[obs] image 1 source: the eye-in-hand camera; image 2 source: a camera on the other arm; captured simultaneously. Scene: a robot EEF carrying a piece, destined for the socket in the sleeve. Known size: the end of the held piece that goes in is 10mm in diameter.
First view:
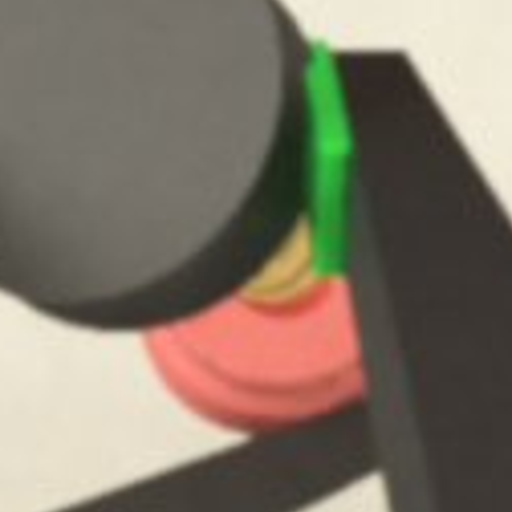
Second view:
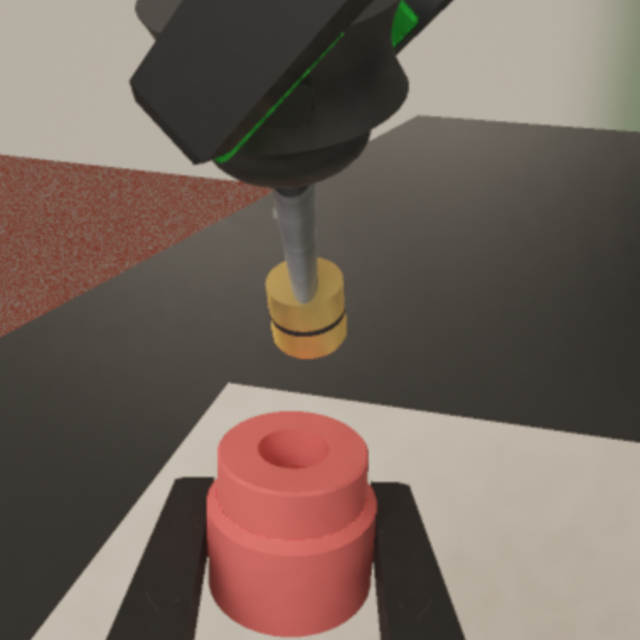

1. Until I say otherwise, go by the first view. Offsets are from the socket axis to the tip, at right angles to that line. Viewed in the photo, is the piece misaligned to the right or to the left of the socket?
Left
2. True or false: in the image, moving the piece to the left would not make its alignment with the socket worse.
False
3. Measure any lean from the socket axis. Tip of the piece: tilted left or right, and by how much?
Right by 20°
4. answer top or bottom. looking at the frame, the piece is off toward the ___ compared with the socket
bottom
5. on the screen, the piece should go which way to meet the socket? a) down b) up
b
